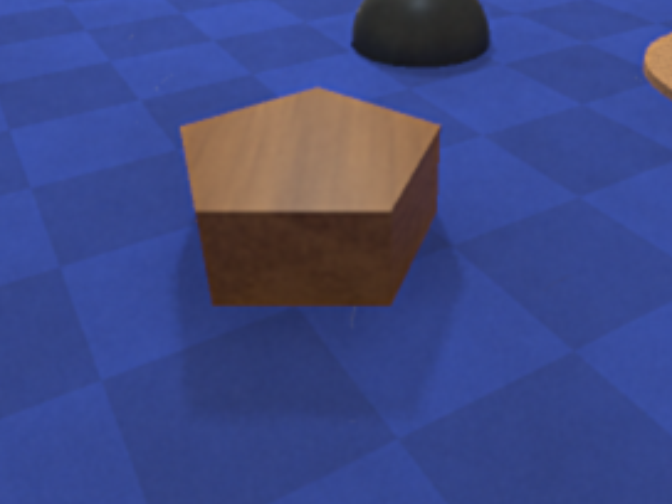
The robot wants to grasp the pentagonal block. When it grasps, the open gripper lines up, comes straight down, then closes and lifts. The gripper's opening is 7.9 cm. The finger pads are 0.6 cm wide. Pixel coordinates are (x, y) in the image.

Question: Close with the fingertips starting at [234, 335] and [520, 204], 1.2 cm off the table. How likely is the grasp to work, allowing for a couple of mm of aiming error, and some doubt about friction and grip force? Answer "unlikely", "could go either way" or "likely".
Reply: unlikely
